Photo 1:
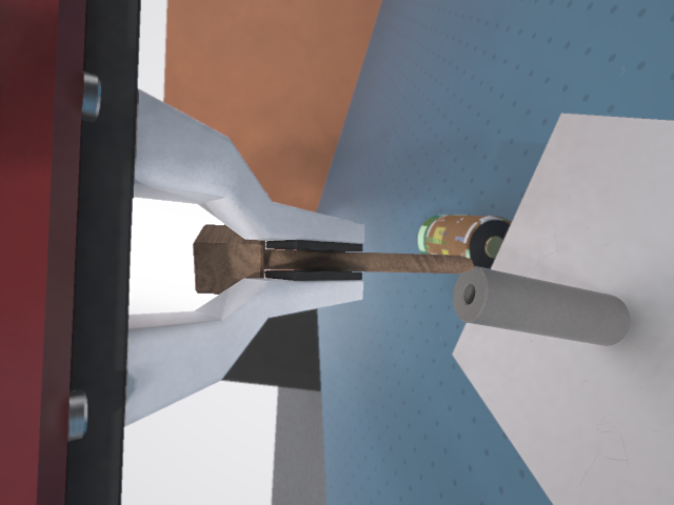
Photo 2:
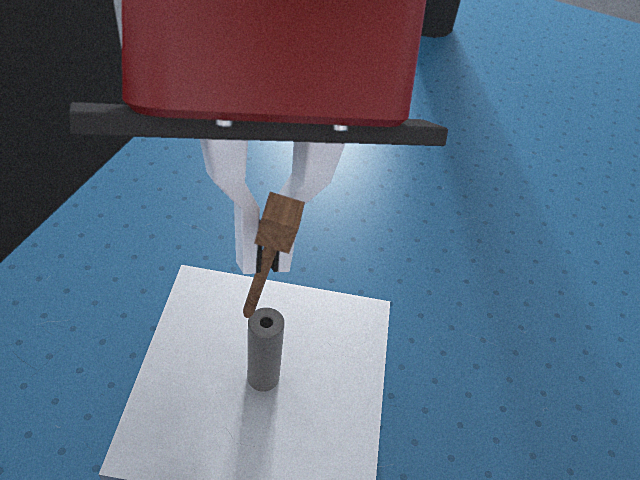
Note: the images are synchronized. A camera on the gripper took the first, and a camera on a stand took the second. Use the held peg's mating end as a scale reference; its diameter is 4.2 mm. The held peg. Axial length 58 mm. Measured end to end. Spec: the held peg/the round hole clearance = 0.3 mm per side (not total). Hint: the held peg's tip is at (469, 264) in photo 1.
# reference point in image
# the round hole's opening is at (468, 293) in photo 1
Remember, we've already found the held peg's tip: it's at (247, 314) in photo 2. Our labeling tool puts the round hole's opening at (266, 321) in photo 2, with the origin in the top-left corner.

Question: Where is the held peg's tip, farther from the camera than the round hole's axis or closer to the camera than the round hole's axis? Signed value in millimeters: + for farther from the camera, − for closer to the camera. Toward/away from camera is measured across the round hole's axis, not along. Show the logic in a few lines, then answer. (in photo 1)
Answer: Photo 1: leading end at (469, 264), round hole at (468, 293)
Photo 2: leading end at (247, 314), round hole at (266, 321)
Let g be the gap along the axis, d the offset away from photo 1's camera, and s the offset downward in photo 1
s ≈ -6.5 mm
In photo 1 it looks 0.7 mm out along the axis: 0.84 g + 0.55 d + 0.02 s = 0.7
In photo 2 it looks 2.2 mm out along the axis: 0.56 g - 0.82 d + 0.16 s = 2.2
Solving: g = 2.5 mm, d = -2.3 mm
=> -2.3
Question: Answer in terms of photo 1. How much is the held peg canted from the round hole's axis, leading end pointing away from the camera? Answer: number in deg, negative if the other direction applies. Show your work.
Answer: If it were straight, the held peg would be seen about 57° from end-on
It's seen about 62° from end-on
Its tail end leans 62 - 57 = 5° farther from the camera, so its leading end points closer to the camera
=> -5
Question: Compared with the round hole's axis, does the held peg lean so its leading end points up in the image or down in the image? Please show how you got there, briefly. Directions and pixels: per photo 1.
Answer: Leading end at (469, 264)
50 mm back along its center line: (240, 258)
If it were straight, that would be at (243, 217)
The difference has a component of 41.6 px down in the image
At about 5.05 px/mm, that's 41.6 / 5.05 = 8.2 mm
Its tail end leans asin(8.2 / 50) = 9° that way, so its leading end points up in the image
=> Up
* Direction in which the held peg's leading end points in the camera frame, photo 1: [0.99, 0.03, 0.16]
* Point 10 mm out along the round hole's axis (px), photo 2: (267, 305)
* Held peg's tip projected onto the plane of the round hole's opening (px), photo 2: (247, 318)
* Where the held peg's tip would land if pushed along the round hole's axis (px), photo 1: (479, 266)
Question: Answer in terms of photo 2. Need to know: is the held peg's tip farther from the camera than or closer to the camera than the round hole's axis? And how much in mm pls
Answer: Farther, 1.2 mm
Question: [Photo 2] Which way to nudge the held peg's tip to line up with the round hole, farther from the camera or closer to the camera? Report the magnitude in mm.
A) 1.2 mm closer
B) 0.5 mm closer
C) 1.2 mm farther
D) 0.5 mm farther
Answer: A
